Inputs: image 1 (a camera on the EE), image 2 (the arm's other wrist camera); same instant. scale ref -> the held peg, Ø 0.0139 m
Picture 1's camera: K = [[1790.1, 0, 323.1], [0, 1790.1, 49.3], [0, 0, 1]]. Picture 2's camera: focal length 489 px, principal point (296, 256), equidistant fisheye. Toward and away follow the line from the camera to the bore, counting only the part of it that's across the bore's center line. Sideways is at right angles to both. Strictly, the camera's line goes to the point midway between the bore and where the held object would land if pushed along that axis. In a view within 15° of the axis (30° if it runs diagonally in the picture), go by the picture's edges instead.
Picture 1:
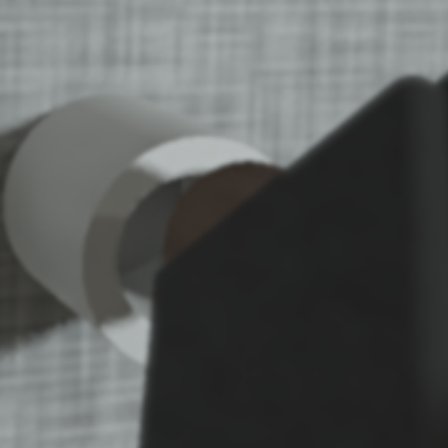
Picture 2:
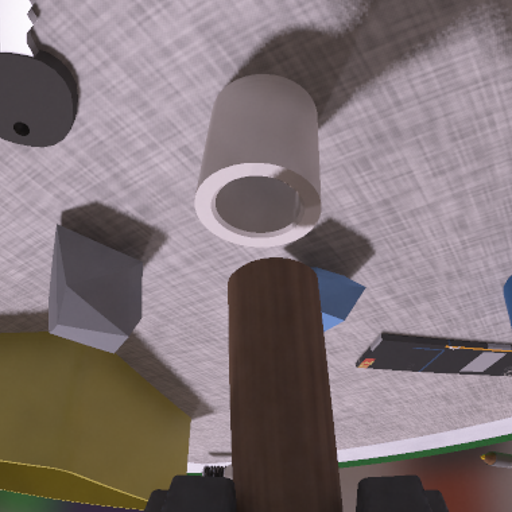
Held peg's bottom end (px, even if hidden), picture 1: (241, 243)
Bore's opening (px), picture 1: (196, 254)
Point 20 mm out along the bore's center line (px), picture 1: (291, 314)
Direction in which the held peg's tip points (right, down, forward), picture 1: [-0.40, -0.05, 0.92]
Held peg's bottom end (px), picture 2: (272, 278)
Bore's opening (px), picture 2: (257, 209)
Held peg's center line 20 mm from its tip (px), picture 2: (280, 403)
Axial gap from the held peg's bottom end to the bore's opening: 12 mm
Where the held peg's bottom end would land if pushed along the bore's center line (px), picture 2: (274, 220)
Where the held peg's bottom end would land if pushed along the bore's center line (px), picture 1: (188, 212)
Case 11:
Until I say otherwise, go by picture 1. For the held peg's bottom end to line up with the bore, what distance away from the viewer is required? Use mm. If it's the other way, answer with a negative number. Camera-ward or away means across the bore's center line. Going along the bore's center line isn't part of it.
3
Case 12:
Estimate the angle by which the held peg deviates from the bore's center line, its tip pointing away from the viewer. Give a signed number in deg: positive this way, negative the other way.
5
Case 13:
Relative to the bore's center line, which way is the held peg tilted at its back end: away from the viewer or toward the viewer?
Toward
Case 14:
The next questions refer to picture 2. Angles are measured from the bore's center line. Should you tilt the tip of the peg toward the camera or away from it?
away
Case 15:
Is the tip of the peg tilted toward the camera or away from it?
toward
